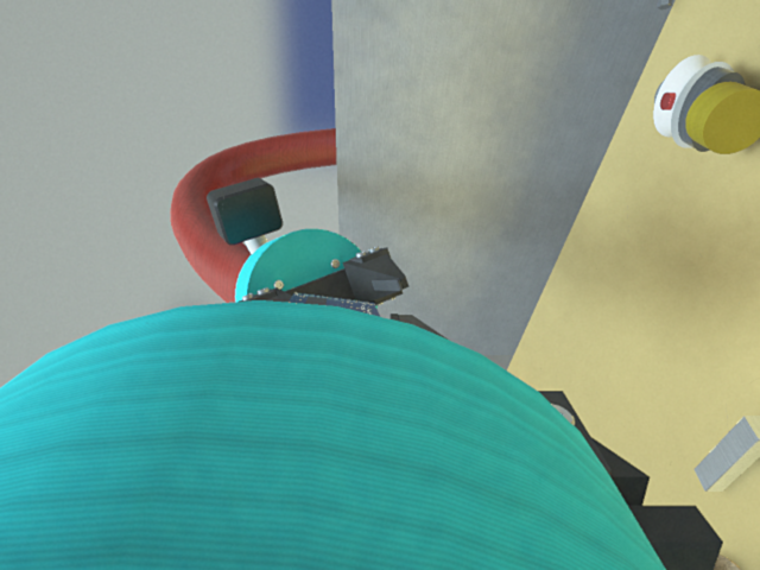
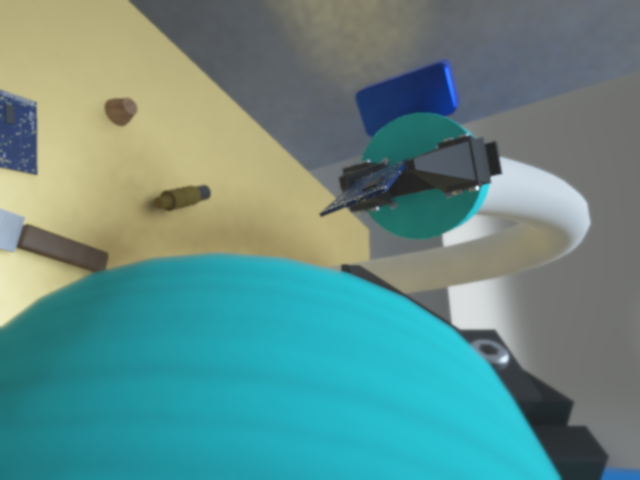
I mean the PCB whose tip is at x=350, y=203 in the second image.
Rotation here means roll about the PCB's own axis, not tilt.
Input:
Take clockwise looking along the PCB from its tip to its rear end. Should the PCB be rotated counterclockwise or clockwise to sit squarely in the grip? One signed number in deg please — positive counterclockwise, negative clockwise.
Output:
-8

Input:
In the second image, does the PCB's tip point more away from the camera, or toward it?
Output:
toward
